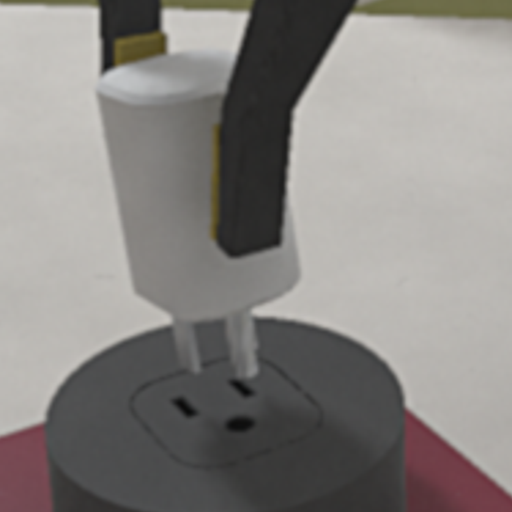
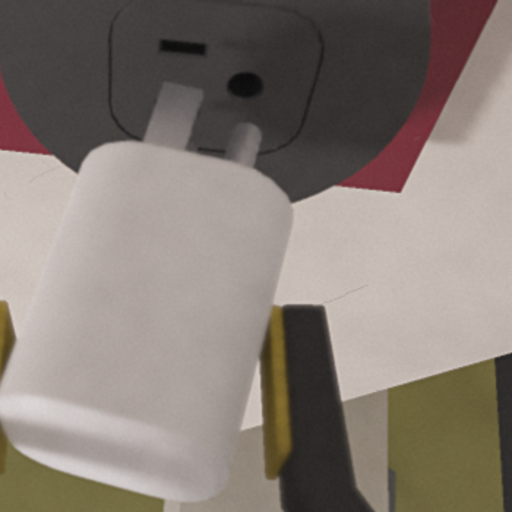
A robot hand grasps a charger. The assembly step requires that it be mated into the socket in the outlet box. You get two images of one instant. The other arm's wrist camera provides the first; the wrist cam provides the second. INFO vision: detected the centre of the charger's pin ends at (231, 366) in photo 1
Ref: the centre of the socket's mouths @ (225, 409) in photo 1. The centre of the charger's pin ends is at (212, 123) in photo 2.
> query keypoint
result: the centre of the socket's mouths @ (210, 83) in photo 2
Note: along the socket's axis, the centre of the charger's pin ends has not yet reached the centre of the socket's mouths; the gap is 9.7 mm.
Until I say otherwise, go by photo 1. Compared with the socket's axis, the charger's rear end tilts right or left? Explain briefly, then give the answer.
Tip at (231, 366)
50 mm back along its center line: (188, 120)
If it were straight, that would be at (219, 127)
The difference has a component of 30.7 px left
At about 5.45 px/mm, that's 30.7 / 5.45 = 5.6 mm
Its rear end leans asin(5.6 / 50) = 6° that way, so its tip points right
Answer: left

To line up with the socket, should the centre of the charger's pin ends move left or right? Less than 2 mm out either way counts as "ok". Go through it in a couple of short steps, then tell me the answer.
Tip at (231, 366), socket at (225, 409)
Gap along the axis ≈ 9.7 mm
Pushed straight in, it lands at (233, 409)
Its miss has a component of 7.9 px right
Scale that way ≈ 5.12 px/mm
Offset = 7.9 / 5.12 = 1.5 mm
Answer: ok

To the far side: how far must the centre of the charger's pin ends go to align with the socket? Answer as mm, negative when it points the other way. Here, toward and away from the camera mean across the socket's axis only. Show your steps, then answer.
Photo 1: tip at (231, 366), socket at (225, 409)
Photo 2: tip at (212, 123), socket at (210, 83)
Let g be the gap along the axis, d the offset away from photo 1's camera, and s the offset to the right in photo 1
s ≈ 1.5 mm
In photo 1 it looks 8.0 mm out along the axis: 0.84 g + 0.54 d = 8.0
In photo 2 it looks 1.0 mm across the axis (right is positive): -0.89 d + 0.46 s = 1.0
Solving: g = 9.7 mm, d = -0.3 mm
Answer: 0.3

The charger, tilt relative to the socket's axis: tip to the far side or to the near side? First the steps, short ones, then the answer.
If it were straight, the charger would be seen about 59° from end-on
It's seen about 66° from end-on
Its rear end leans 66 - 59 = 7° to the far side, so its tip points to the near side
Answer: near side

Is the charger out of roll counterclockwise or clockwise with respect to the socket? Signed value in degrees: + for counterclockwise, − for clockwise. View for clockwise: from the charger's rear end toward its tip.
1
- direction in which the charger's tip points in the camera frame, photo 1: [0.14, 0.96, 0.25]
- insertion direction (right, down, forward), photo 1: [0.01, 0.93, 0.36]
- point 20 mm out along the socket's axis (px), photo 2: (200, 178)
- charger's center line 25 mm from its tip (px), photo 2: (172, 251)
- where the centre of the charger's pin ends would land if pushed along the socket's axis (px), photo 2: (217, 78)

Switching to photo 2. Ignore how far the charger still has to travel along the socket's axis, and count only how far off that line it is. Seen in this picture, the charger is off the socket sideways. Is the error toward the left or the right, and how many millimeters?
Toward the right, 1.0 mm
